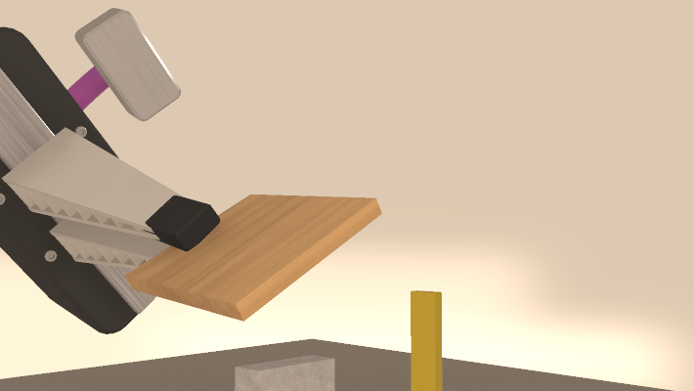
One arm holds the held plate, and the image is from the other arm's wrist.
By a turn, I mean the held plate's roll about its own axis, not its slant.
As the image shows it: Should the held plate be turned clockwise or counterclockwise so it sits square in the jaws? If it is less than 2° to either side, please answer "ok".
Counterclockwise
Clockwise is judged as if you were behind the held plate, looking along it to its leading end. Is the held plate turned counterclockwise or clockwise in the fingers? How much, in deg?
Counterclockwise, 13.5°
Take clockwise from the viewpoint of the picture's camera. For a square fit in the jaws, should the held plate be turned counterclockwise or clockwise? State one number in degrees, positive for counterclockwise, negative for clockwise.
13.5
